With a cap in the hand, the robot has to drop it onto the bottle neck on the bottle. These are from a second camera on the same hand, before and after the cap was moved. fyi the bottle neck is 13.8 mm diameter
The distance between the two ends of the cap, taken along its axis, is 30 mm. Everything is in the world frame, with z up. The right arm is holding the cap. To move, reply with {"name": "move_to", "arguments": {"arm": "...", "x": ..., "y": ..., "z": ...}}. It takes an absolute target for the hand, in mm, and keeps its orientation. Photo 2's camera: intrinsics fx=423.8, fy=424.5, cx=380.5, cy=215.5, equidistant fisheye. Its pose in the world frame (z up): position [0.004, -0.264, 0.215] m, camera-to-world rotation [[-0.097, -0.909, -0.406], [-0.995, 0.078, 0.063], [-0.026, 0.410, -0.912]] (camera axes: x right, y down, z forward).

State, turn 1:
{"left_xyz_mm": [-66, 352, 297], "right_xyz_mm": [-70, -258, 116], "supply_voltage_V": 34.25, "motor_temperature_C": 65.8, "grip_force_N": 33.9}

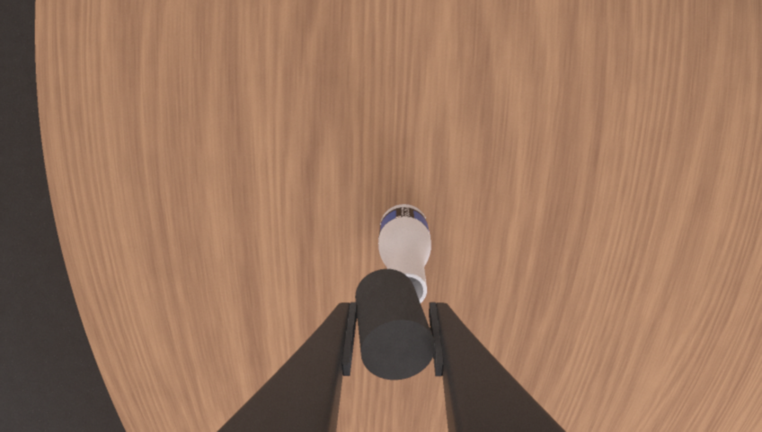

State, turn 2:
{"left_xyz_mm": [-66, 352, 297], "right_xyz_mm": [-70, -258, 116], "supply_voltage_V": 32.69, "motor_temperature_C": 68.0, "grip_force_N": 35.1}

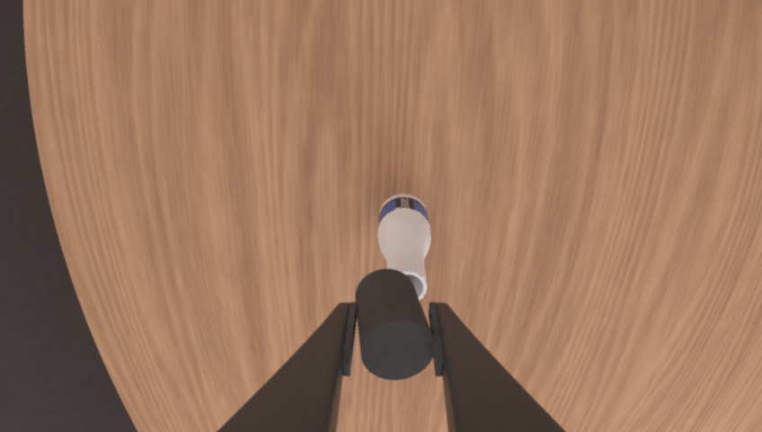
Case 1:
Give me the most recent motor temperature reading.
68.0 C
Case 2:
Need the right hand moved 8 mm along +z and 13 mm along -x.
{"name": "move_to", "arguments": {"arm": "right", "x": -83, "y": -258, "z": 124}}
